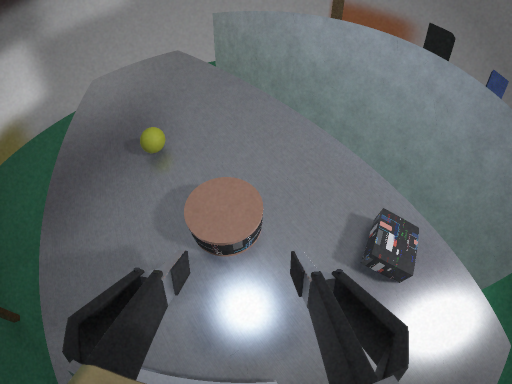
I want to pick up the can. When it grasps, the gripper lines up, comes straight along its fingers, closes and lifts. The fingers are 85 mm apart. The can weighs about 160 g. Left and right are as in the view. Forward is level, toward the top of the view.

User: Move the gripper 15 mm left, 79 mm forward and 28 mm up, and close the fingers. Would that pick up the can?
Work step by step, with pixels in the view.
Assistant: Open fingertips: (182, 171) and (270, 170)
Their height above the table: 75 mm
Way in: clear.
Between the pads: nothing. They close 46 mm to the side of it.
Answer: No.

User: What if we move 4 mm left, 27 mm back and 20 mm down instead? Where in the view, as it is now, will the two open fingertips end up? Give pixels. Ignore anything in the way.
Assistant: (187, 297) and (284, 298)
